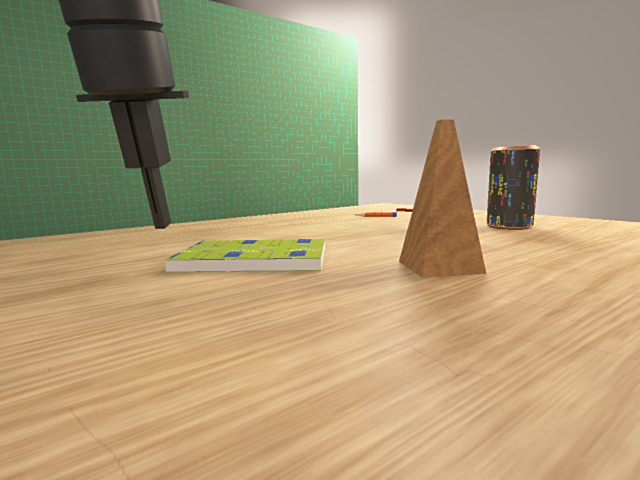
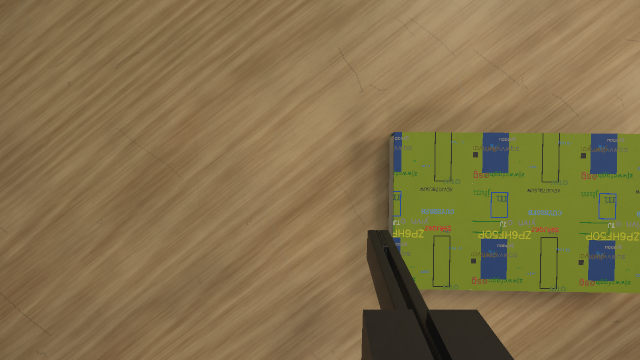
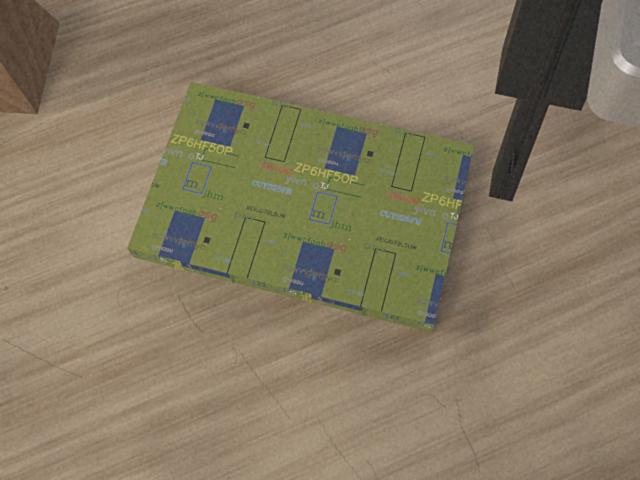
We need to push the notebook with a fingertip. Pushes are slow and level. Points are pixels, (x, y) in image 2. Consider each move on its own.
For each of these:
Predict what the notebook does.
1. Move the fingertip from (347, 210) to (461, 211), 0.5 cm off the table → It slides along with almost no turn.
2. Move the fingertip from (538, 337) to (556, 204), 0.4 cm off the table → It slides, and turns counterclockwise by about 30° (seen from above).
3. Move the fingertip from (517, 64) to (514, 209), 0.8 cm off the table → It slides along with almost no turn.
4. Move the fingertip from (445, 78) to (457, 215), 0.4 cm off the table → It slides, and turns counterclockwise by about 30° (seen from above).
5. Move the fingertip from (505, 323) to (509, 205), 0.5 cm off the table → It slides along with almost no turn.
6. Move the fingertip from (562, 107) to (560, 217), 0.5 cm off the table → It slides, and turns clockwise by about 30° (seen from above).
